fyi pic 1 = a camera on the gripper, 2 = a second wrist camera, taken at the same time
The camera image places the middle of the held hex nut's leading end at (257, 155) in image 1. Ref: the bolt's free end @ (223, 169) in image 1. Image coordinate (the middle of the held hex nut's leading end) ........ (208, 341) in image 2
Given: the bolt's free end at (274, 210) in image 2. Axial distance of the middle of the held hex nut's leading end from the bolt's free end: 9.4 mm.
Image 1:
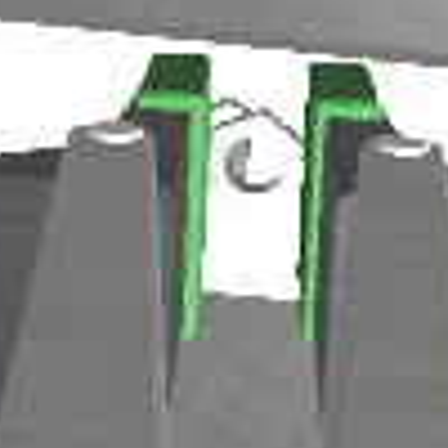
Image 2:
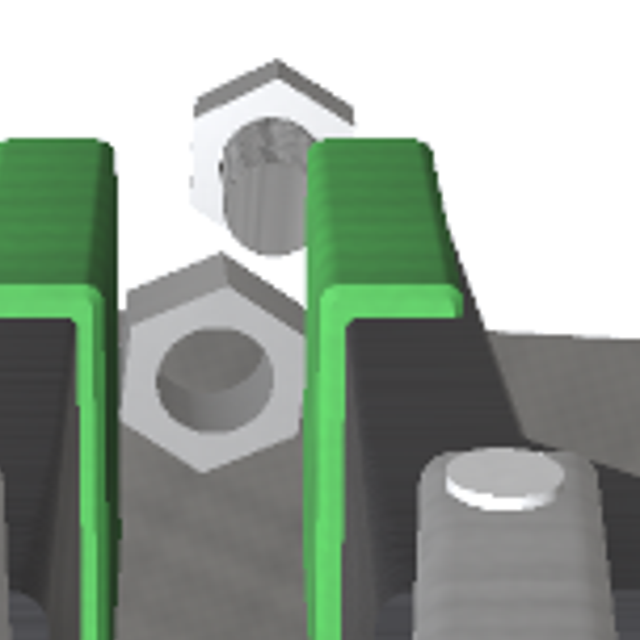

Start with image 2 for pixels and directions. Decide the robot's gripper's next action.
Swing the held hex nut's tail end 4° to the left and 4° toward the viewer, pivoting on its leading end. Move the held hex nut 4 mm to the right and 4 mm toward the viewer. Then guide it straight on.
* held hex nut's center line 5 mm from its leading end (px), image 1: (253, 164)
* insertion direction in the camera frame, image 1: [-0.05, -0.23, 0.97]
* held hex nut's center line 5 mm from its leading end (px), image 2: (215, 380)
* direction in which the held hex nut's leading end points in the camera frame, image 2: [-0.07, -0.39, 0.92]
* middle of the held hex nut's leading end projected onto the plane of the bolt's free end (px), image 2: (209, 285)
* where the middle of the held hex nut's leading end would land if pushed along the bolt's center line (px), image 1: (258, 132)
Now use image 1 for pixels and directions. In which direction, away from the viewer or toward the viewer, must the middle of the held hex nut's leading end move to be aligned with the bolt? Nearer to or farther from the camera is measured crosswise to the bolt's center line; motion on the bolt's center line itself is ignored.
away
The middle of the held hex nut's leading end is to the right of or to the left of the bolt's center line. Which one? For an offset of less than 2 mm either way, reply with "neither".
right
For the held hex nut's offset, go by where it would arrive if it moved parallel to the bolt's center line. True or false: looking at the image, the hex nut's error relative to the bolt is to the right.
True
